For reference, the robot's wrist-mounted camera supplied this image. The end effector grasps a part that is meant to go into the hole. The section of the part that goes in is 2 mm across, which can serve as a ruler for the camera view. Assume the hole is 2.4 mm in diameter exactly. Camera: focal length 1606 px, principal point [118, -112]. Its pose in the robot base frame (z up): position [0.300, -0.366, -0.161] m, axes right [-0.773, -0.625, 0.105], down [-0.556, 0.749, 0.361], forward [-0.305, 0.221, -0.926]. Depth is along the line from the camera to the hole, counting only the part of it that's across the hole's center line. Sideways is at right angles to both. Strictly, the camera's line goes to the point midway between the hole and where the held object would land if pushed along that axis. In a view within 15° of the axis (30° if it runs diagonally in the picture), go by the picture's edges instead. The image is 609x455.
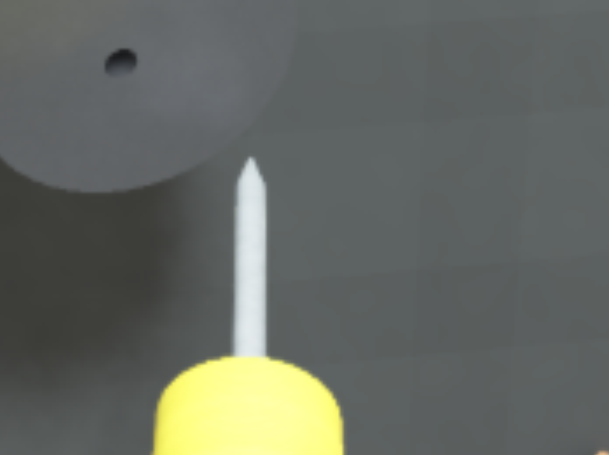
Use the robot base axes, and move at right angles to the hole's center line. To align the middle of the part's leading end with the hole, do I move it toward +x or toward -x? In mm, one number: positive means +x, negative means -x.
12.7
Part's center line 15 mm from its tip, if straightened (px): [337, 307]
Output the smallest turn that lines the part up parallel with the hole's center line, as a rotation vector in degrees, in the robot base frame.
[13, -17, 4]
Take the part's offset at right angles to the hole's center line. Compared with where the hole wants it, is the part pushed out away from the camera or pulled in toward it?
Pushed out
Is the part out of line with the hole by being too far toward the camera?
No
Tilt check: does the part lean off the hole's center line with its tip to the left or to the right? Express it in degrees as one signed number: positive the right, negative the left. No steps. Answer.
20
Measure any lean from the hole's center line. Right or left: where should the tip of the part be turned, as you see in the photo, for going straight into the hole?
left
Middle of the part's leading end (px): [250, 159]
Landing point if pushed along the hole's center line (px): [242, 144]
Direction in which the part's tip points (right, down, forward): [0.08, -0.51, 0.86]
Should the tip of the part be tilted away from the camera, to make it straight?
No
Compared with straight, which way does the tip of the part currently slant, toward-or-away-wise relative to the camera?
Away from the camera
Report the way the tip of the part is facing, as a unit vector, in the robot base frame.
[-0.04, -0.24, -0.97]
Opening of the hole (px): [120, 63]
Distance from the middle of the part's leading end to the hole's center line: 13.2 mm
